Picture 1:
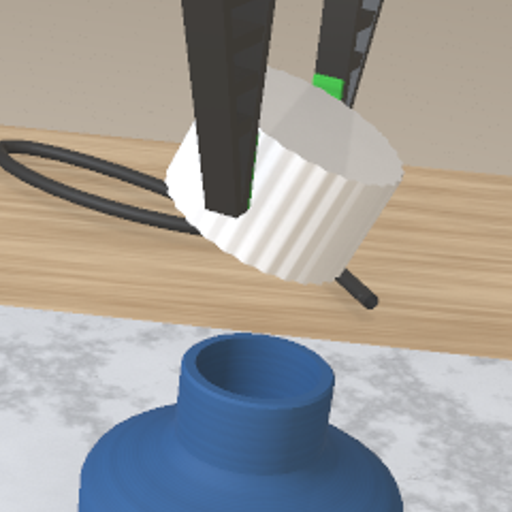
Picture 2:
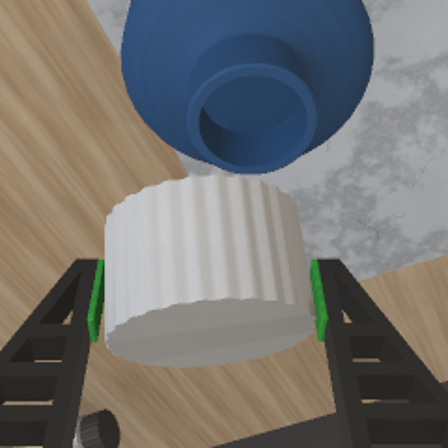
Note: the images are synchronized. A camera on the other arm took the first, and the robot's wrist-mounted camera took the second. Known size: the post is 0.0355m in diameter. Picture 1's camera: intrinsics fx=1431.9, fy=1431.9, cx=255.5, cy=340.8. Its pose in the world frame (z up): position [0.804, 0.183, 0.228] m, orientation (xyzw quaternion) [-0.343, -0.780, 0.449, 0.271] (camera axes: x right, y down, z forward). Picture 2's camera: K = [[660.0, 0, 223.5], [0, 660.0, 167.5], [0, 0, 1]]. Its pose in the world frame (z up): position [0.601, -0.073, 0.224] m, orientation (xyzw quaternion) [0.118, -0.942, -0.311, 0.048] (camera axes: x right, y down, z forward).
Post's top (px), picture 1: (258, 367)
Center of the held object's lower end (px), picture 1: (255, 220)
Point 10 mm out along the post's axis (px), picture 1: (263, 328)
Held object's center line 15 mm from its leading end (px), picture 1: (290, 161)
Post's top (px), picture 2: (253, 123)
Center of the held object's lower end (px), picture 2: (202, 225)
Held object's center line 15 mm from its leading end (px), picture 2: (208, 290)
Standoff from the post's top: 4.06 cm
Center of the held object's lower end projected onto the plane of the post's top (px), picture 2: (203, 123)
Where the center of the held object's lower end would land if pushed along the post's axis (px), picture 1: (234, 390)
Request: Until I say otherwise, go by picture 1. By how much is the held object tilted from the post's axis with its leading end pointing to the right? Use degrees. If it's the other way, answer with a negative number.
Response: -22
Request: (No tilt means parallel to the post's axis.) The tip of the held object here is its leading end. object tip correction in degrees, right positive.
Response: 22
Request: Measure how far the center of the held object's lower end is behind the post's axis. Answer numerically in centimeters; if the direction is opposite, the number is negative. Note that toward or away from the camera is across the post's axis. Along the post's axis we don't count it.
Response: -1.23
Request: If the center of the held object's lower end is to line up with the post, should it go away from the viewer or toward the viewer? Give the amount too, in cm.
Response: Away, 1.23 cm
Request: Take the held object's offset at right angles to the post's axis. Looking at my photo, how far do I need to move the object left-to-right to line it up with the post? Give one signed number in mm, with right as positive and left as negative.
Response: +4.8 mm
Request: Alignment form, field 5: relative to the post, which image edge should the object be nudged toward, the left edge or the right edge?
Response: Right edge
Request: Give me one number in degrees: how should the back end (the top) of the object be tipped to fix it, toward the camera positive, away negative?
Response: -3°
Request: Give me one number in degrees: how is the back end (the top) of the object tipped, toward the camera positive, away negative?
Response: +3°
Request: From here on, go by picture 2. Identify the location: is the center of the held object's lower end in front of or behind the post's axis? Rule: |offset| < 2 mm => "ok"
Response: ok
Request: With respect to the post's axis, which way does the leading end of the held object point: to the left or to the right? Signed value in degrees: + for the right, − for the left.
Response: -4
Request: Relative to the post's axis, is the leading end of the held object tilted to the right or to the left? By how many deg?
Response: Left, 4°
